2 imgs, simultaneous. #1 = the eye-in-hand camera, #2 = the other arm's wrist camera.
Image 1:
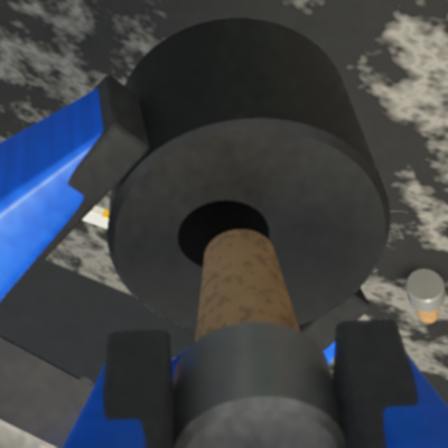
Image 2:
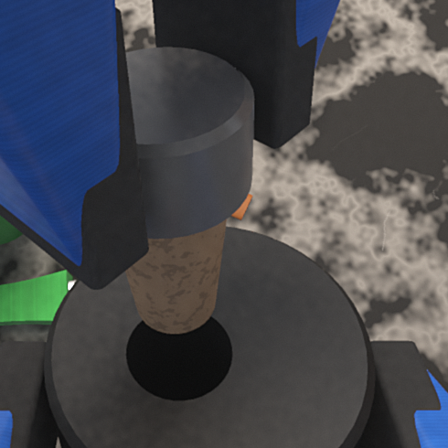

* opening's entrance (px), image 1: (223, 236)
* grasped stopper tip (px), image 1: (239, 257)
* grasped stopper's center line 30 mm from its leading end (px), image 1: (255, 419)
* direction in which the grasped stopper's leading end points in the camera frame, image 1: [-0.03, -0.46, 0.89]
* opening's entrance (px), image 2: (179, 350)
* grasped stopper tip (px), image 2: (175, 300)
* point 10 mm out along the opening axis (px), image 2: (178, 309)
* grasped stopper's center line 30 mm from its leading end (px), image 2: (161, 135)
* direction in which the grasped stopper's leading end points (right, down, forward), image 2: [0.06, 0.79, 0.62]
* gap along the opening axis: 7.8 mm
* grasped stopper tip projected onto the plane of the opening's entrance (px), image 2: (176, 332)
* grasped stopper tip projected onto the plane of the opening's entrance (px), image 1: (235, 224)
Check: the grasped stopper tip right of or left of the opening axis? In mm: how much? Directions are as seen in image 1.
right, 2.2 mm
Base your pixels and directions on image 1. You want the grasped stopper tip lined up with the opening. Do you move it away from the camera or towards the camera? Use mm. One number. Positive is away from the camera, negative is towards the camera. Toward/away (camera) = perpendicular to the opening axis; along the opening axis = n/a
2.3
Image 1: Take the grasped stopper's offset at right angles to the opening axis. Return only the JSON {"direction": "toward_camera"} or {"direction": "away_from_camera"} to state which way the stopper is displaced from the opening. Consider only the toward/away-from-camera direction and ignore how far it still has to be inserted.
{"direction": "toward_camera"}
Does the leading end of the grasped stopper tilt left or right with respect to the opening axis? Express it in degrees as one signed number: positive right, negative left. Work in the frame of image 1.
1
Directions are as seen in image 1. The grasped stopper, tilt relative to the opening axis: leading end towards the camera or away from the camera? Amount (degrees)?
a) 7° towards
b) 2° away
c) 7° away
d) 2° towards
b
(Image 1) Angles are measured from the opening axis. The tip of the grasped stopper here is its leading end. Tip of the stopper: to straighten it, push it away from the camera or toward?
Toward
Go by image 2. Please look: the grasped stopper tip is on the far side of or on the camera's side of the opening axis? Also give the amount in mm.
far side, 3.2 mm
